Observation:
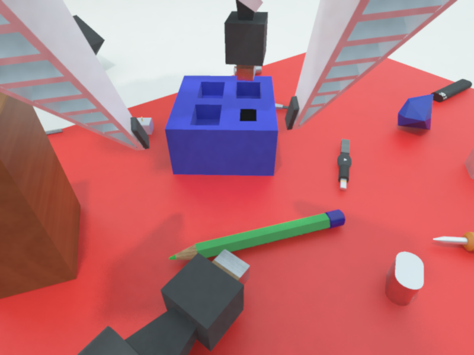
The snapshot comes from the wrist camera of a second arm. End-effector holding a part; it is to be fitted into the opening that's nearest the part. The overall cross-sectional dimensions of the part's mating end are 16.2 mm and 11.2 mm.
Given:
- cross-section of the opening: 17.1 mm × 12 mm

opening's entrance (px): [248, 114]
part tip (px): [246, 76]
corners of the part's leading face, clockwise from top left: [240, 71], [255, 72], [252, 81], [237, 80]
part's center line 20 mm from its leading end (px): [246, 46]
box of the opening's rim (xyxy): [239, 108, 256, 121]
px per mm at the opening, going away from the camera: 0.7
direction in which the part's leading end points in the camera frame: [0.01, 0.77, 0.64]
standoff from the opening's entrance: 26.8 mm
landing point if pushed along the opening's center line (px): [245, 110]
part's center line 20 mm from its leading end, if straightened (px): [246, 46]
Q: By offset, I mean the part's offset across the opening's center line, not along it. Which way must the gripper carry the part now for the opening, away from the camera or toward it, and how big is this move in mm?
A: Toward the camera, 6.2 mm.
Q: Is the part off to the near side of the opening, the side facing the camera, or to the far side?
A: far
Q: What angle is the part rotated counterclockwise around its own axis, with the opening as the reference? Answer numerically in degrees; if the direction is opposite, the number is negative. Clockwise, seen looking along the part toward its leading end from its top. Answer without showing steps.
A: -7
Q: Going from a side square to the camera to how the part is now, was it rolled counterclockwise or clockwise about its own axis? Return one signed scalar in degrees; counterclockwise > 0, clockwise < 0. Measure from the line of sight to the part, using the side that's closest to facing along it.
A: -7
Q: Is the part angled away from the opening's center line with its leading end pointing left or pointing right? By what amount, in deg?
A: 0°
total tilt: 1°
